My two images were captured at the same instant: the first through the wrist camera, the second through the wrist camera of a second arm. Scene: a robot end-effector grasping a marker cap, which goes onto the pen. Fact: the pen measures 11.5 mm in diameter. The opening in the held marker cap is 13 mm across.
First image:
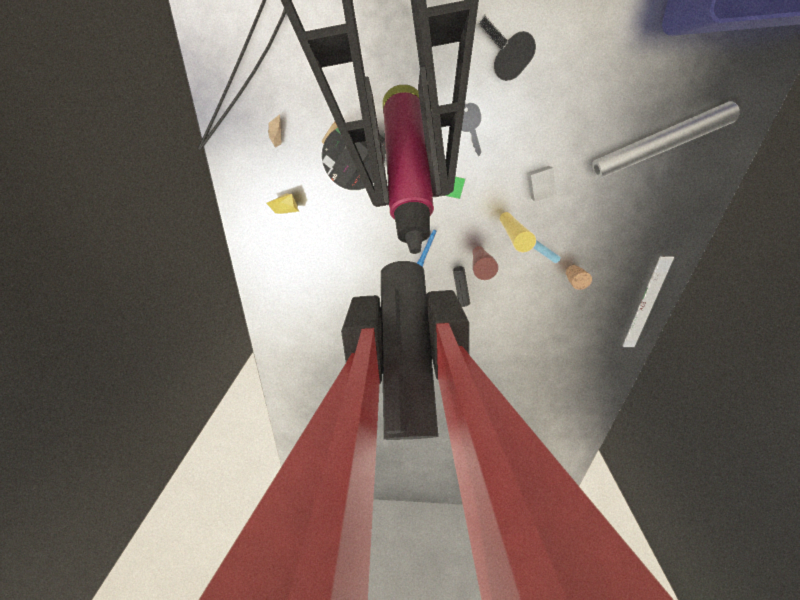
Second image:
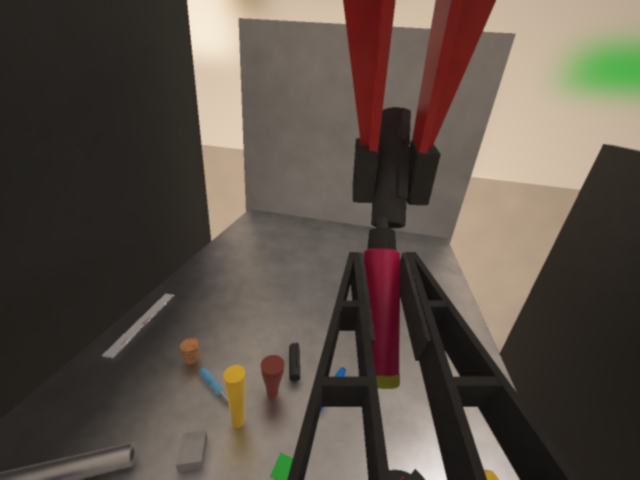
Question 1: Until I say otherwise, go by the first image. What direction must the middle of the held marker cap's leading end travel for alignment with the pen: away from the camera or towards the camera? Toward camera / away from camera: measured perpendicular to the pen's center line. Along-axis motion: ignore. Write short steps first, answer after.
The first image: leading end at [402, 272], pen at [415, 251]
The second image: leading end at [388, 225], pen at [382, 218]
Let g be the gap along the axis, d the offset away from the first image's camera, and s the offset to the right in the first image
s ≈ -4.7 mm
In the first image it looks 6.6 mm out along the axis: 0.88 g + 0.47 d + 0.01 s = 6.6
In the second image it looks -3.3 mm out along the axis: 0.95 g - 0.3 d + 0.05 s = -3.3
Solving: g = 0.8 mm, d = 12.7 mm
So: Towards

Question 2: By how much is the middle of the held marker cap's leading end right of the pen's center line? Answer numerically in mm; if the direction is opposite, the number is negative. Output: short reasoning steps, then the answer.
Leading end at [402, 272], pen at [415, 251]
Gap along the axis ≈ 0.8 mm
Pushed straight on, it lands at [402, 269]
Its miss has a component of 14.4 px left
Scale that way ≈ 3.07 px/mm
Offset = 14.4 / 3.07 = 4.7 mm
So: -4.7

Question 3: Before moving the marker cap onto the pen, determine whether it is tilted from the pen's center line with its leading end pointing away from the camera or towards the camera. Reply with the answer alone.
Away
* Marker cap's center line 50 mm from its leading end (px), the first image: [410, 427]
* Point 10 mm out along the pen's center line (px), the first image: [417, 281]
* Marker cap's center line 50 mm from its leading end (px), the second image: [393, 121]
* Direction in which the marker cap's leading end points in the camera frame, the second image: [-0.08, 0.99, -0.14]
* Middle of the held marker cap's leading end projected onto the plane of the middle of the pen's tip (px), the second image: [388, 227]
